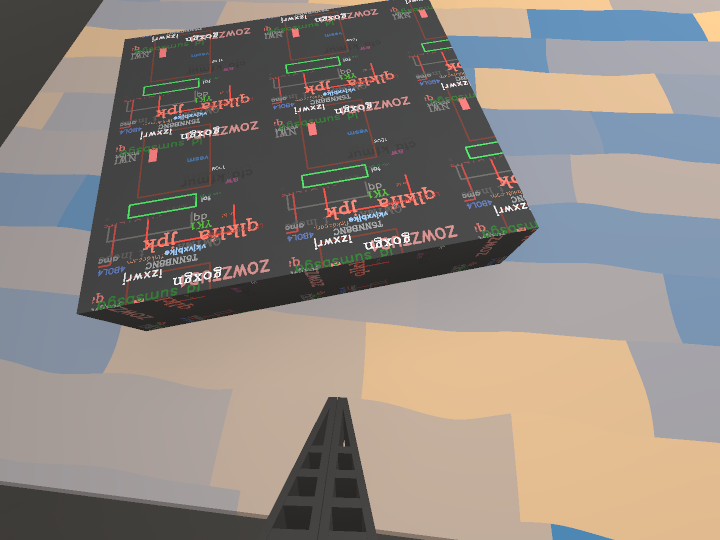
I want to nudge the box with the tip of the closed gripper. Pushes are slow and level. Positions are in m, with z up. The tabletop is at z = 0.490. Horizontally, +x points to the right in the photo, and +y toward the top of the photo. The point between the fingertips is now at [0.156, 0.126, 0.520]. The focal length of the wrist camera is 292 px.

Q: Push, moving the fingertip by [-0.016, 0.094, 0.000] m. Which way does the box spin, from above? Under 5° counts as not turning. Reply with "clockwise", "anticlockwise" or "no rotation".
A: no rotation
